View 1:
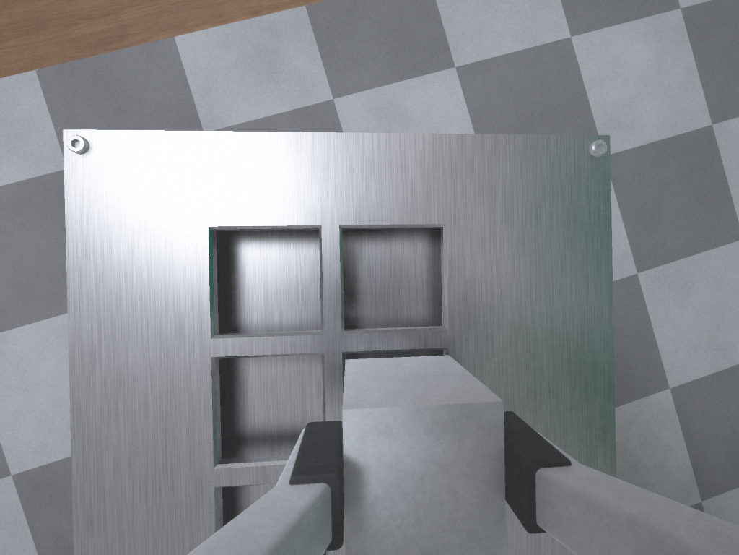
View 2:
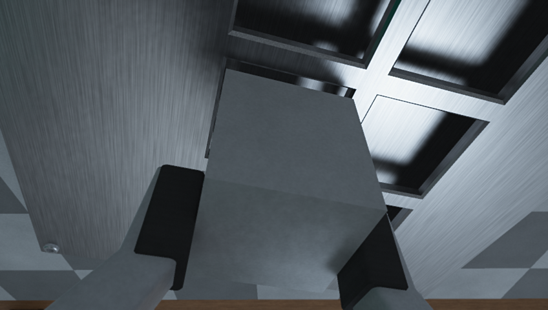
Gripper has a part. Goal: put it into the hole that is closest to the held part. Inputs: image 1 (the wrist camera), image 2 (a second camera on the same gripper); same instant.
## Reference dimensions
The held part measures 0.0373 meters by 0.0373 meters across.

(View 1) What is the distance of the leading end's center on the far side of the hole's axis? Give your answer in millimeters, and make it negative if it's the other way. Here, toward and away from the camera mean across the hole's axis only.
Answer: 0.3
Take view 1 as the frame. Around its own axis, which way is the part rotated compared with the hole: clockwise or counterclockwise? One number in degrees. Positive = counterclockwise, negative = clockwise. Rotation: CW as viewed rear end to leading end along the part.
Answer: 0
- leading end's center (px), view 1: [398, 409]
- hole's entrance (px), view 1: [397, 403]
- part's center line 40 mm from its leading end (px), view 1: [425, 484]
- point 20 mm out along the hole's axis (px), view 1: [406, 430]
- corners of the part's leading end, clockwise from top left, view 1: [345, 359], [448, 355], [451, 457], [347, 464]
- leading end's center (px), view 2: [274, 134]
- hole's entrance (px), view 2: [274, 126]
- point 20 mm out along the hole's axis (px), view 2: [274, 170]
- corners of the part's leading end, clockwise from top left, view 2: [226, 68], [353, 99], [310, 183], [207, 164]
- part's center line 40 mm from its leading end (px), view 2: [275, 243]
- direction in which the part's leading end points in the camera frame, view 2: [0.00, -0.68, 0.73]
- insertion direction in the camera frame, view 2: [0.00, -0.69, 0.73]
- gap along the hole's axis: 4.4 mm
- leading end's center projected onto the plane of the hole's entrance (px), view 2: [274, 125]
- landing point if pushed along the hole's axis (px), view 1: [397, 404]
